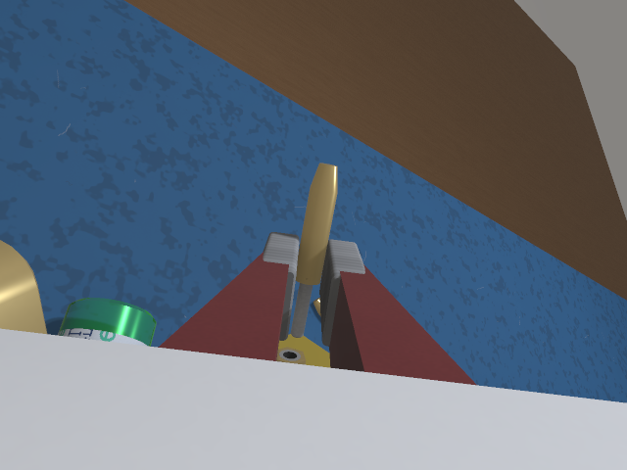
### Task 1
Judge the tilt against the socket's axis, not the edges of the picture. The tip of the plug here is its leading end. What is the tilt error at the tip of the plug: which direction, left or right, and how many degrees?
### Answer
Left, 2°
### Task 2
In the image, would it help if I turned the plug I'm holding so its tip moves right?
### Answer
Yes
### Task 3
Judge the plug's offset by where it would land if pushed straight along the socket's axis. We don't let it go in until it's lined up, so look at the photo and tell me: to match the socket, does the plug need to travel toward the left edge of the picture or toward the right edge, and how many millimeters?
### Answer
Toward the left edge, 1.1 mm
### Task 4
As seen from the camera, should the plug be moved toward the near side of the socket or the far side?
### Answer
far
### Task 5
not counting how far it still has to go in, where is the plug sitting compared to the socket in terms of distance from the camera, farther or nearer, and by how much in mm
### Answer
nearer, 2.6 mm
